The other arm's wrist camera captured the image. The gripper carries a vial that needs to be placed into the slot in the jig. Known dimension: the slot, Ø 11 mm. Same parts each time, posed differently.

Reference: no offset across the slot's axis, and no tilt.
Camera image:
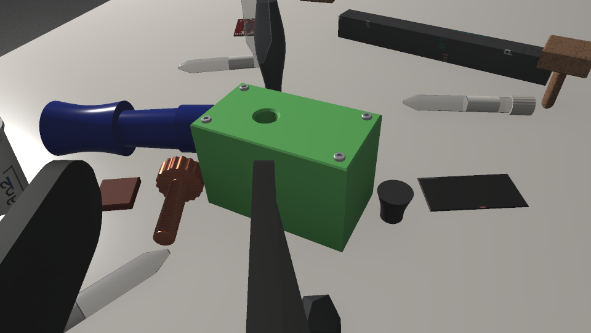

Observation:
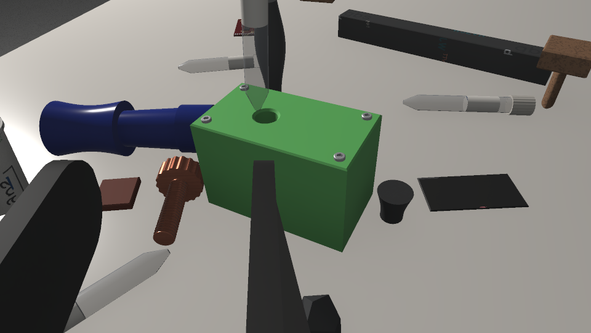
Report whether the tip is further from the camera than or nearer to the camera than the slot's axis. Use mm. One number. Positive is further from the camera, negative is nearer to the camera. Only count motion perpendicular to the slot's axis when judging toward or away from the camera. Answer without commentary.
2

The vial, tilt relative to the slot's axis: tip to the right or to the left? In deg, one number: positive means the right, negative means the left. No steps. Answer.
-4

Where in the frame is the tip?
(257, 109)

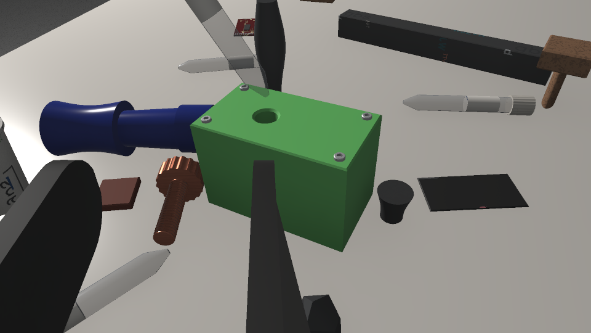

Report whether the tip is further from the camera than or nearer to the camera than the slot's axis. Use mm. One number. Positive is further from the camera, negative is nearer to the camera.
1

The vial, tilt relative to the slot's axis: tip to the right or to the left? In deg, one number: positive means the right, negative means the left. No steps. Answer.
28

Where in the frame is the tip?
(266, 95)

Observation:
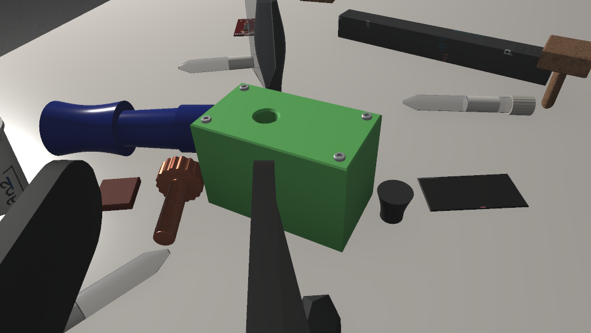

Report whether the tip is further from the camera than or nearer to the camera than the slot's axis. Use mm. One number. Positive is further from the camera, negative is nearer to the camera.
7

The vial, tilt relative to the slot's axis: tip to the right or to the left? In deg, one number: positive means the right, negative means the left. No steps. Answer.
0

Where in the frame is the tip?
(266, 86)

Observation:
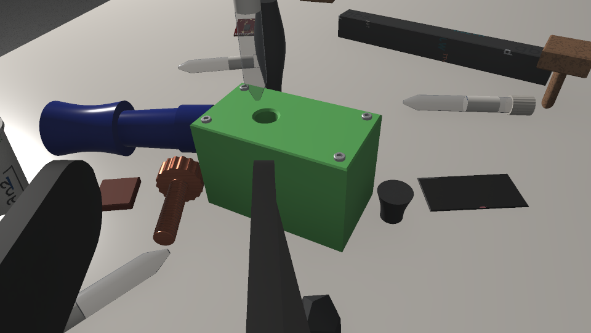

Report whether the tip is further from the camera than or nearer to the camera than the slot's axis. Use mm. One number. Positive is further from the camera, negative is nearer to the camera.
4

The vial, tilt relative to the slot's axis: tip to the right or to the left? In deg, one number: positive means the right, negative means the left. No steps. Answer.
0

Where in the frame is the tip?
(257, 99)

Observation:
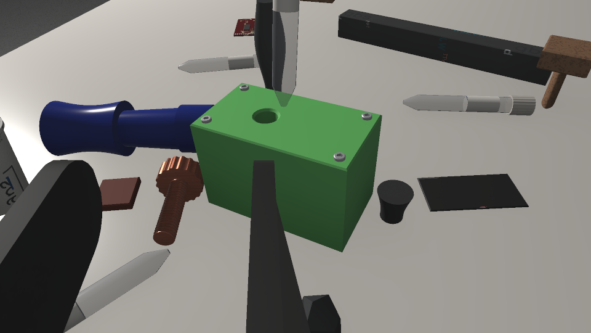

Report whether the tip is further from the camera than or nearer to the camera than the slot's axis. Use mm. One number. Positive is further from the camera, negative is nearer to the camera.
-2

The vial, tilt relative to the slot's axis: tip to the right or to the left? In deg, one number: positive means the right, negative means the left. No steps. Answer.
-5

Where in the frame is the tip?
(283, 105)

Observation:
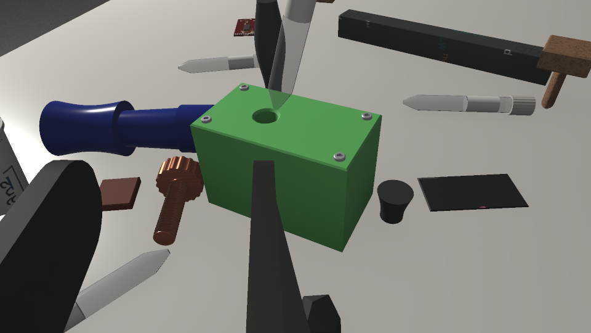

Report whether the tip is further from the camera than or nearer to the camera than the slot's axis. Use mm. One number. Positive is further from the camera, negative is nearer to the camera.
-9

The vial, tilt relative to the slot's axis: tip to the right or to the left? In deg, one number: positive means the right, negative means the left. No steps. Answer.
-15

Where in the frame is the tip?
(276, 107)

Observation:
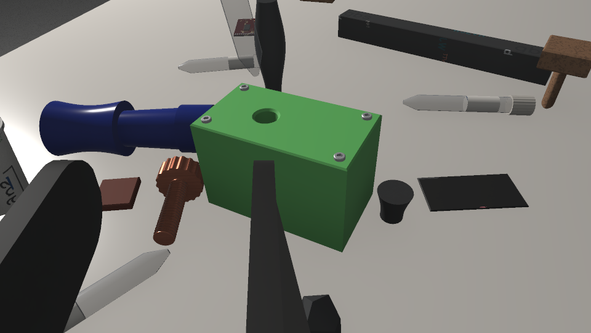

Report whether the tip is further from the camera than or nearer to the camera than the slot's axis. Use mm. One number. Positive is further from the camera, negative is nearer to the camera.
2

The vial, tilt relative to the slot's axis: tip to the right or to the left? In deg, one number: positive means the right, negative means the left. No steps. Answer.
9

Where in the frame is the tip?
(256, 75)
